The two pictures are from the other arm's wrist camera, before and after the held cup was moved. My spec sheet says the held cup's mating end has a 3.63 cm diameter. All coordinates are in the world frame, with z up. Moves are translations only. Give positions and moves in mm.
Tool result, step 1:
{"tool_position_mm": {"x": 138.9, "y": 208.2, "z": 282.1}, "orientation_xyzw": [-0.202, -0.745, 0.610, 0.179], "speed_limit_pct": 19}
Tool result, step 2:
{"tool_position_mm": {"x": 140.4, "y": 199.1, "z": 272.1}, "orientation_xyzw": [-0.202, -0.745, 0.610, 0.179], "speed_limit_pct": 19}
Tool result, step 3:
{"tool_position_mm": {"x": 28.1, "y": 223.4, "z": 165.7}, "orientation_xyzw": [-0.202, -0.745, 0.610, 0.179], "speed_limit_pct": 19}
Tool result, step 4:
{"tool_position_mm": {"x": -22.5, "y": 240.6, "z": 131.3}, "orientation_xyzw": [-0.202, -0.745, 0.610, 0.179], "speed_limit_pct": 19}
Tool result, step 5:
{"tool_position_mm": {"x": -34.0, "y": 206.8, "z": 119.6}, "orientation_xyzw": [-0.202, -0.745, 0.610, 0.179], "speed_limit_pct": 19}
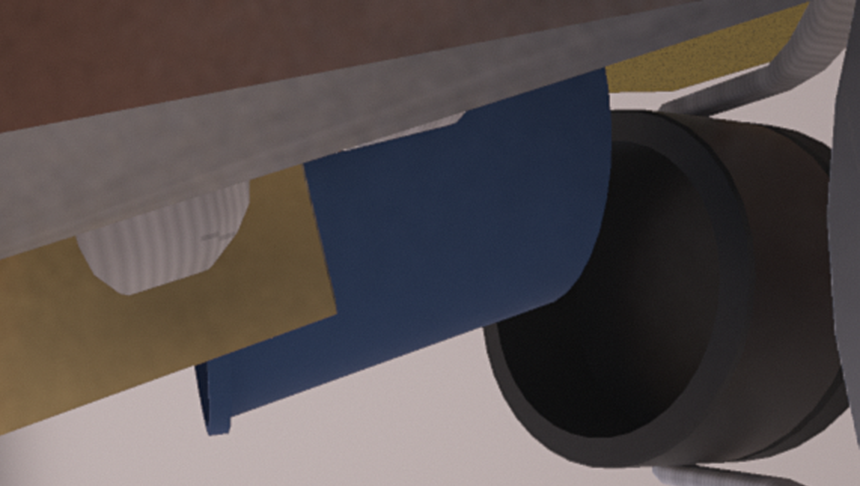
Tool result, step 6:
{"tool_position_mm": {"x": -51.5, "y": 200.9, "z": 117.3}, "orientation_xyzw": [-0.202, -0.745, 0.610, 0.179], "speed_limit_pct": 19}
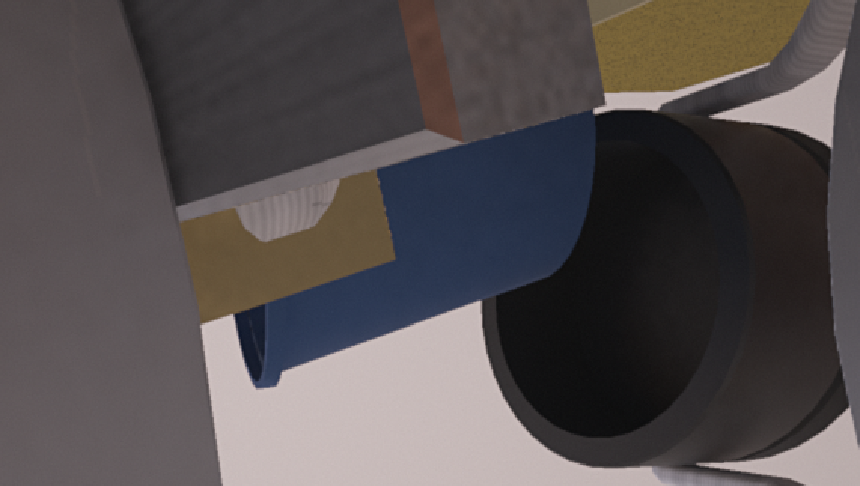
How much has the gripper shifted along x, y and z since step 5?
{"x": -17.5, "y": -5.9, "z": -2.3}
